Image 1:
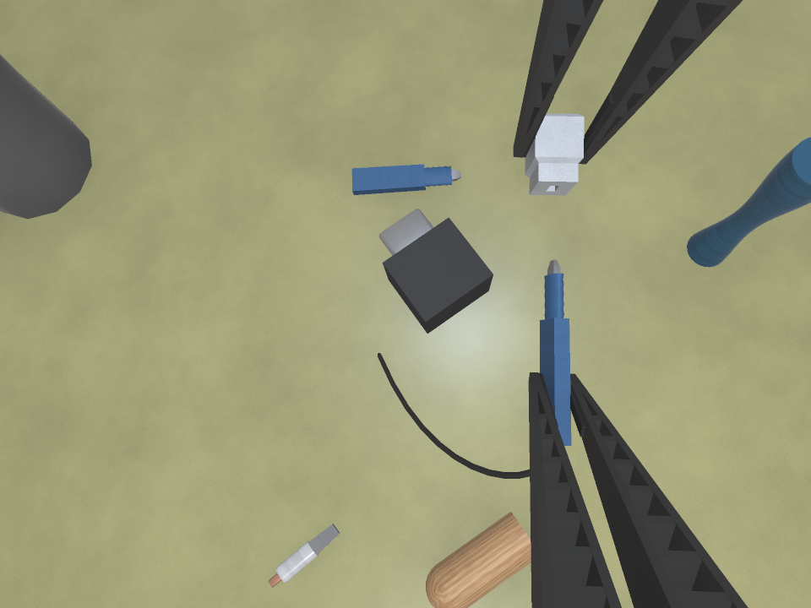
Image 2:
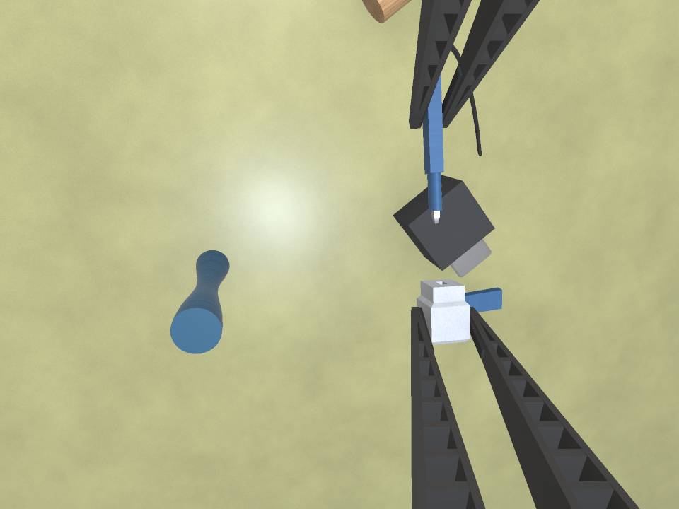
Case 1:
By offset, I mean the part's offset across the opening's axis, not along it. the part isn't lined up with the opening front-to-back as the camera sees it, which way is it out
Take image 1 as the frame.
back, away from the camera
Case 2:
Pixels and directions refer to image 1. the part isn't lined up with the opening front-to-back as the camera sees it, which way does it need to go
forward, toward the camera
